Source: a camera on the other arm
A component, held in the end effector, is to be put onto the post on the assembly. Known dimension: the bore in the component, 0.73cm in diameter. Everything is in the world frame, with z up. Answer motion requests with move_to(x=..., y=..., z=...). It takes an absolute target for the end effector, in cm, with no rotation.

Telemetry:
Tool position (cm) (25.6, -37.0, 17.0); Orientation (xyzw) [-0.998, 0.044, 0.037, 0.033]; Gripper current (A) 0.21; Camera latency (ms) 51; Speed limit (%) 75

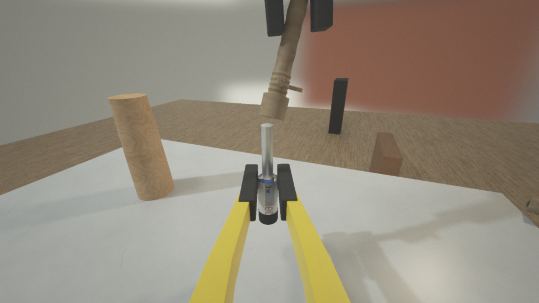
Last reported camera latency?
51 ms

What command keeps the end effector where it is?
move_to(x=25.6, y=-37.0, z=17.0)
